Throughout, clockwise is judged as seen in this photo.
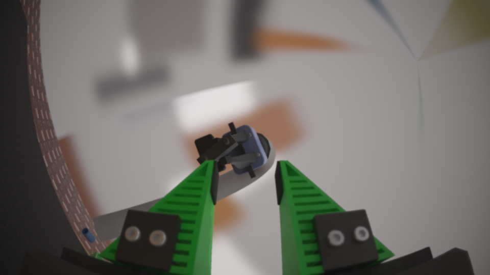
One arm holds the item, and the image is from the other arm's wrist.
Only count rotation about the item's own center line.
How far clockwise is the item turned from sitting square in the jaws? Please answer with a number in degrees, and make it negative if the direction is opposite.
-16.5
